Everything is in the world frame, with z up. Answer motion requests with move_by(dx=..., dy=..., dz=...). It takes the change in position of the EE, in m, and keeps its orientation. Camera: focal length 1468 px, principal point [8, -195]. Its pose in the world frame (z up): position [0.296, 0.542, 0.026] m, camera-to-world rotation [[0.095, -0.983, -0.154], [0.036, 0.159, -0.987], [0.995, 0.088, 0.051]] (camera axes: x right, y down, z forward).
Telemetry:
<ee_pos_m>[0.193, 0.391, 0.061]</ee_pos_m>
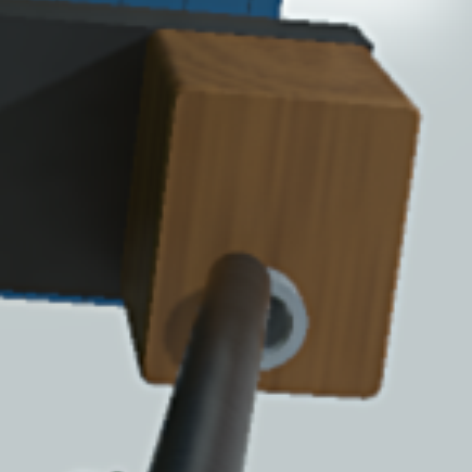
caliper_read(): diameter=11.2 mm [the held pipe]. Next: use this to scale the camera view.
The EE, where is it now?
[0.193, 0.391, 0.061]
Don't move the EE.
move_by(dx=0.000, dy=0.000, dz=0.000)
